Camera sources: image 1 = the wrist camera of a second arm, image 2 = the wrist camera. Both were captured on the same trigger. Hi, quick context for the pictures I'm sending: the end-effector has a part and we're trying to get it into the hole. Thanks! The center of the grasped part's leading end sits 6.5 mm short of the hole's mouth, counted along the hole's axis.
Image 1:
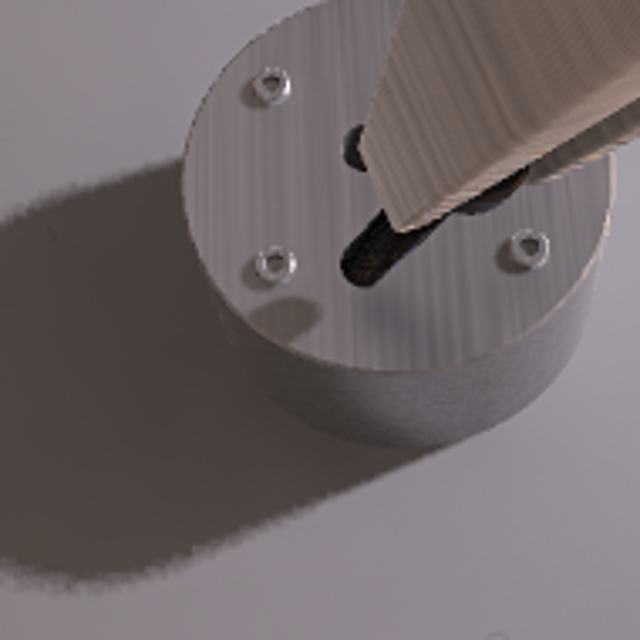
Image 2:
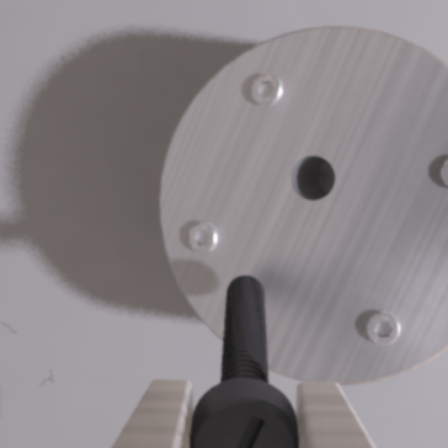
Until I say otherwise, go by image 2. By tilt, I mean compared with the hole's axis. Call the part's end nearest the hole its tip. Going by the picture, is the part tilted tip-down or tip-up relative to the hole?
tip-up

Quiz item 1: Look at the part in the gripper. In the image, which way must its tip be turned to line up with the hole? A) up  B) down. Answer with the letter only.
B

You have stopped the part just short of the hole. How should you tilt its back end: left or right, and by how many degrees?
Left, 15°

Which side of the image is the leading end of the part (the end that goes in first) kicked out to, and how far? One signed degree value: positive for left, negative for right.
15°

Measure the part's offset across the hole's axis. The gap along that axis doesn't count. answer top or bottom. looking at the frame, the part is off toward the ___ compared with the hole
bottom

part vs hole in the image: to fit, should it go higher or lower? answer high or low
high

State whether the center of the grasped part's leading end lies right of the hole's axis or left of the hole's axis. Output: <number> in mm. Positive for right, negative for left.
-9.3

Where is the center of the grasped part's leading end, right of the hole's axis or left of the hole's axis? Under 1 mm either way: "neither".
left
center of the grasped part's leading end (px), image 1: (362, 266)
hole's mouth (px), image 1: (367, 147)
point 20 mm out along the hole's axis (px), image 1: (358, 69)
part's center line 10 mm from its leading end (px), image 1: (386, 241)
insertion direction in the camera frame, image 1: [0.04, 0.43, 0.90]
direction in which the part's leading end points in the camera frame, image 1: [-0.30, 0.33, 0.90]
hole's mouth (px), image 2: (312, 178)
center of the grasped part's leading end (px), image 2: (245, 291)
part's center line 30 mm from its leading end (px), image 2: (244, 394)
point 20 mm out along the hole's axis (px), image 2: (285, 179)
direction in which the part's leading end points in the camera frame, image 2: [0.03, -0.26, 0.96]
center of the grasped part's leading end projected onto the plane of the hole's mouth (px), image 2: (256, 285)
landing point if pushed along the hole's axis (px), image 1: (365, 286)
